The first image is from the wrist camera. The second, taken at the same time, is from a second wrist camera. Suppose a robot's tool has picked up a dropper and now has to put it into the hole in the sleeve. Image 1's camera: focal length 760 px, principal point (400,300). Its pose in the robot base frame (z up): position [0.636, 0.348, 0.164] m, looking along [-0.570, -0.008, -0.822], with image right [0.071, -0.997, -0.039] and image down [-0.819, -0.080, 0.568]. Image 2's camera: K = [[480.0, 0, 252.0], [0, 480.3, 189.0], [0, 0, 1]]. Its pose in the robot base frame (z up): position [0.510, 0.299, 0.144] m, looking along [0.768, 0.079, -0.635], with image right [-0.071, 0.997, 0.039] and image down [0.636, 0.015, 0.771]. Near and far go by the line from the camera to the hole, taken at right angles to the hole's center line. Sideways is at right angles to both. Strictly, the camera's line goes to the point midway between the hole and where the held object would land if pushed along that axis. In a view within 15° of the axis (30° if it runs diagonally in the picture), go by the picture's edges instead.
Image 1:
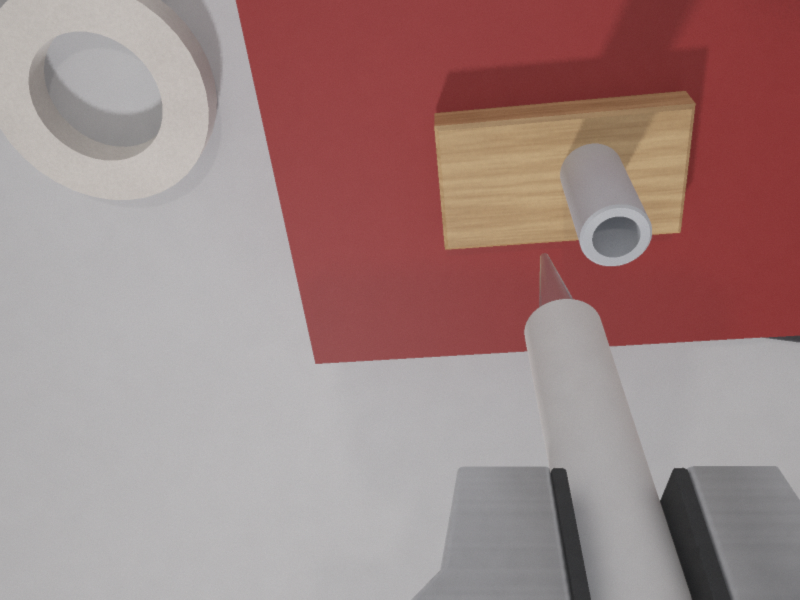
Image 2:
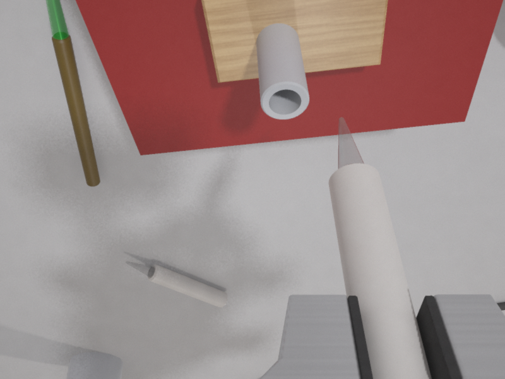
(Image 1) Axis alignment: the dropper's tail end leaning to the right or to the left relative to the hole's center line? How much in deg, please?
right, 1 deg
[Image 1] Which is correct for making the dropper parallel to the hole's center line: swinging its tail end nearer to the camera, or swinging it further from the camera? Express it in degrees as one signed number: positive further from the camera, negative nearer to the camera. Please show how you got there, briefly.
If it were straight, the dropper would be seen about 32° from end-on
It's seen about 33° from end-on
Its tail end leans 33 - 32 = 1° further from the camera, so its tip points nearer to the camera
Answer: -1
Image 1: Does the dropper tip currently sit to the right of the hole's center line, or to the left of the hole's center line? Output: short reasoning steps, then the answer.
Tip at (544,256), hole at (616,237)
Gap along the axis ≈ 6.1 mm
Pushed straight in, it lands at (539,235)
Its miss has a component of 72.9 px to the left
Scale that way ≈ 6.71 px/mm
Offset = 72.9 / 6.71 = 10.9 mm
Answer: left
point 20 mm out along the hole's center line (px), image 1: (645,313)
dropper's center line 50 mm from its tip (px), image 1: (616,541)
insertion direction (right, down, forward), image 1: [0.04, -0.57, 0.82]
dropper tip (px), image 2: (341,119)
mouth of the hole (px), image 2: (285,102)
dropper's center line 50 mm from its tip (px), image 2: (387,343)
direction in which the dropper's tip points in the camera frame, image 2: [-0.02, -0.76, 0.65]
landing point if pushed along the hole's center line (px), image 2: (337,101)
